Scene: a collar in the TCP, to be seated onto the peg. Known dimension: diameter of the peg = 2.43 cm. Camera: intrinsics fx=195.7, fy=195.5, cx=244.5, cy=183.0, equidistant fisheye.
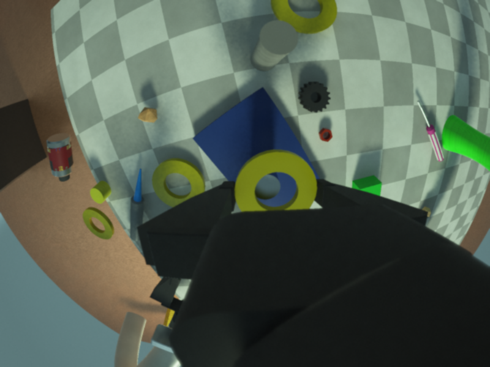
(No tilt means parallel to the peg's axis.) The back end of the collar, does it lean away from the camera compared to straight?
No
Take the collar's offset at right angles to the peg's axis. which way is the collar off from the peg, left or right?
right
